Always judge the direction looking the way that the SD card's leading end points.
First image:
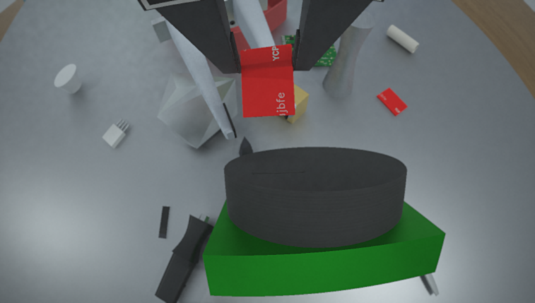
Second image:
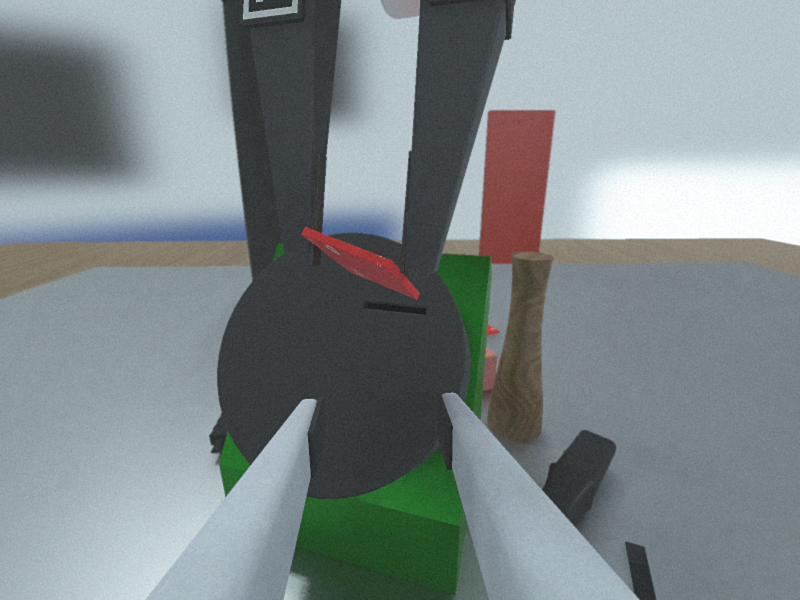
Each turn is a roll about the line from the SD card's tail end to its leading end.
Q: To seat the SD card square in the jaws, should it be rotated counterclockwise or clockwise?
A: counterclockwise

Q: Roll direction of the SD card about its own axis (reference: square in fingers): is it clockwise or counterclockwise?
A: clockwise
